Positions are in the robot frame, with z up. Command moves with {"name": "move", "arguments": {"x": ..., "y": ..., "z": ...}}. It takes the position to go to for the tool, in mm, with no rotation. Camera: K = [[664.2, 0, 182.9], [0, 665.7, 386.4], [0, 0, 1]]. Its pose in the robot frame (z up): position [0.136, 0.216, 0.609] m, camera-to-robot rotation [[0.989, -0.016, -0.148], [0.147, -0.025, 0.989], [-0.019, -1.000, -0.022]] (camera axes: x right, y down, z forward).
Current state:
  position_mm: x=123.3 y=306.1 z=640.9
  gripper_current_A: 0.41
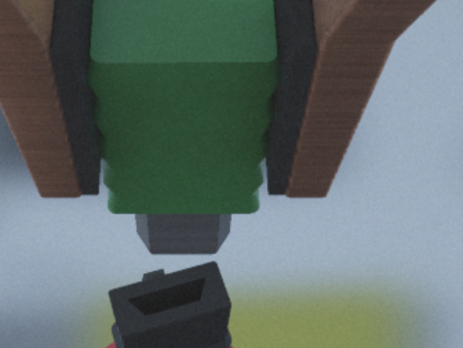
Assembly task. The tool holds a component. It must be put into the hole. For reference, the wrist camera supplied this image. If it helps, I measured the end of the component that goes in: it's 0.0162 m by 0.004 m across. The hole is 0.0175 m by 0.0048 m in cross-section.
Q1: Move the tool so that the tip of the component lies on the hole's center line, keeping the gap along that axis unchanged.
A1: {"name": "move", "arguments": {"x": 120.4, "y": 306.0, "z": 641.9}}
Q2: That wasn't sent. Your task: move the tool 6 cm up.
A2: {"name": "move", "arguments": {"x": 123.3, "y": 306.1, "z": 700.9}}
